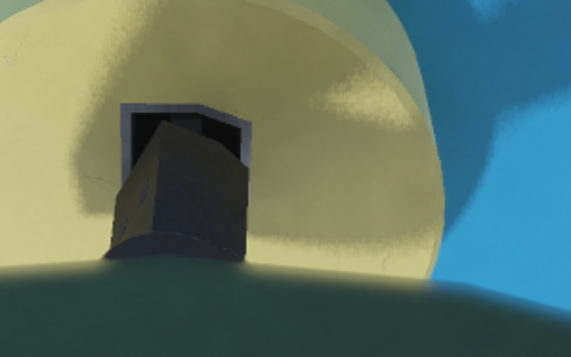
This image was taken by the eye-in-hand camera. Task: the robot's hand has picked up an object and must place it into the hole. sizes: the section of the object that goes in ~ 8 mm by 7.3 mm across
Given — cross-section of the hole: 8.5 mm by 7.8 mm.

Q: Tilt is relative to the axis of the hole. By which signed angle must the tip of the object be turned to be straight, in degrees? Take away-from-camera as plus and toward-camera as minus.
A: +7°
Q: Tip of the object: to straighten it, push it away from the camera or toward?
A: Away
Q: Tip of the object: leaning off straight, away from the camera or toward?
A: Toward
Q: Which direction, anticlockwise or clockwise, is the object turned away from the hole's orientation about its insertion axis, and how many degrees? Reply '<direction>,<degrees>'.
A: clockwise,25
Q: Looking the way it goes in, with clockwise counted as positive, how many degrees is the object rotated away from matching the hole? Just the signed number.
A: +25
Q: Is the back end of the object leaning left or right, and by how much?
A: Left, 3°
